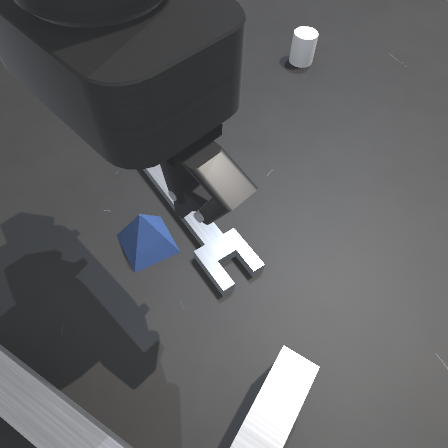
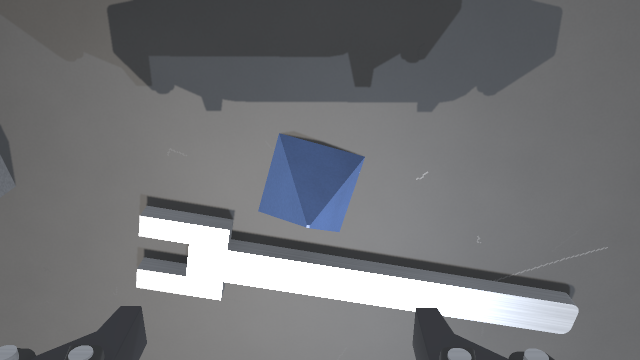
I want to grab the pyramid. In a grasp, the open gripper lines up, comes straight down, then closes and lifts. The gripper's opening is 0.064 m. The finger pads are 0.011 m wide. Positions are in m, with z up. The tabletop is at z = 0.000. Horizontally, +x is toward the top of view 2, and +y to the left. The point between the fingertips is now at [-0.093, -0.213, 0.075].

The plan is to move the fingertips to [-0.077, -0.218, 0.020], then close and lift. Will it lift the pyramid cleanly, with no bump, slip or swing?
No.
